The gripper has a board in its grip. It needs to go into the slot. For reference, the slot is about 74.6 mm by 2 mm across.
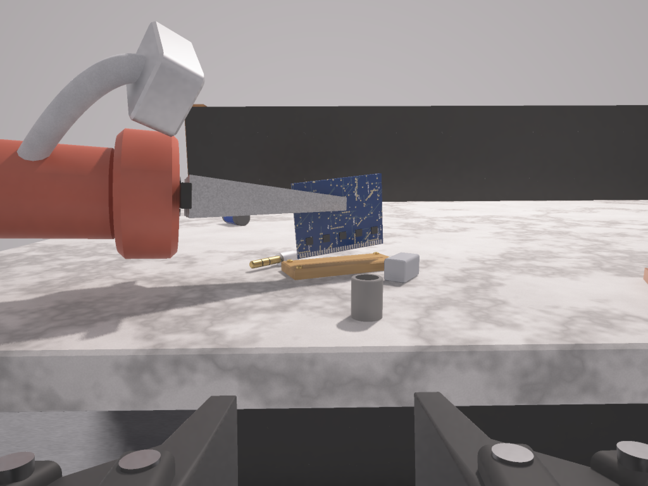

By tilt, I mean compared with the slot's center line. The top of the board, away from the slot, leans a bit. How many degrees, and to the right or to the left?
3° to the left
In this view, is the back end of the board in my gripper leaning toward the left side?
Yes
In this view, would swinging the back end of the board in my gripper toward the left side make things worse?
Yes
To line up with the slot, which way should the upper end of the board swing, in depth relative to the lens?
Away from the lens
